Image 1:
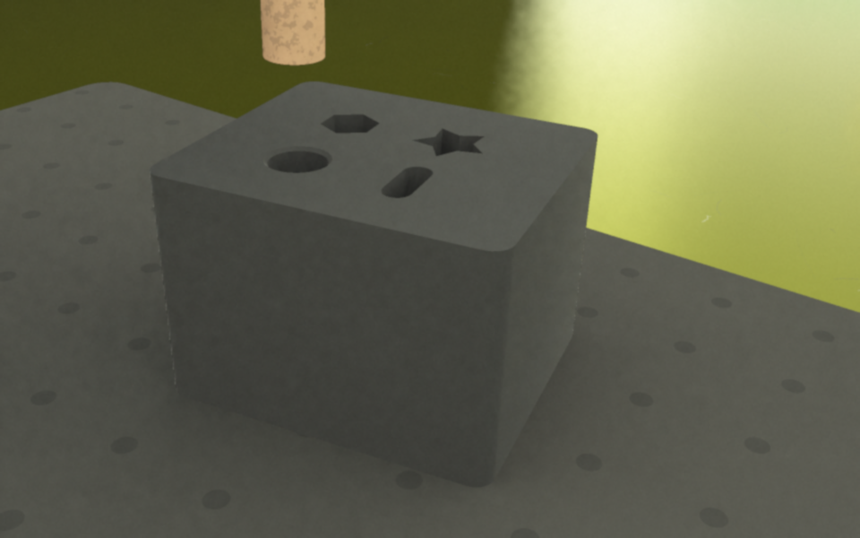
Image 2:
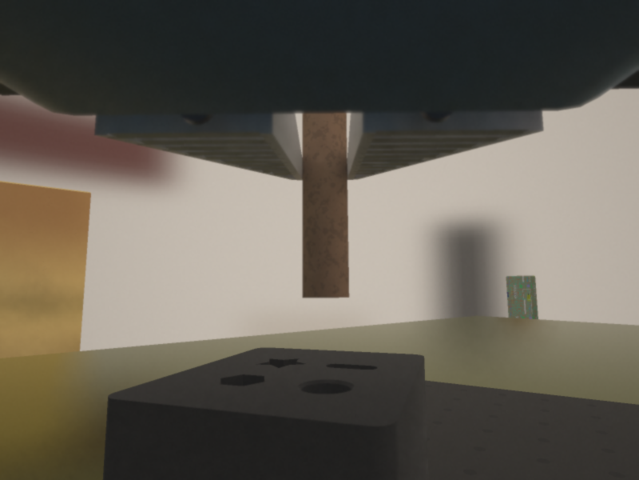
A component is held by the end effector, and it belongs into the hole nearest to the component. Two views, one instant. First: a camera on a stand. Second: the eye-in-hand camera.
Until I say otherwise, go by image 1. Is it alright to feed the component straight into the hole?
Yes. It's lined up and straight, so guide it straight in.
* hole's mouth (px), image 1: (297, 159)
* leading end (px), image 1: (294, 55)
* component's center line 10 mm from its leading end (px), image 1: (292, 11)
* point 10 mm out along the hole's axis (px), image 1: (296, 119)
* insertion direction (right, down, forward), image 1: [-0.03, 0.87, 0.49]
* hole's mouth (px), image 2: (326, 386)
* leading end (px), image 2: (325, 297)
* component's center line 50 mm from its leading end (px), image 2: (324, 135)
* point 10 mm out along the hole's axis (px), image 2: (325, 350)
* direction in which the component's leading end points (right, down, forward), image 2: [0.01, 0.99, -0.13]
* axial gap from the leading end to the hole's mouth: 25.3 mm
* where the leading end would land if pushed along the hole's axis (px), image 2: (326, 386)
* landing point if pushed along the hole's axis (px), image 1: (298, 159)
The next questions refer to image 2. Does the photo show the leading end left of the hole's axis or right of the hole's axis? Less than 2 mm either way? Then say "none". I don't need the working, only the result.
none
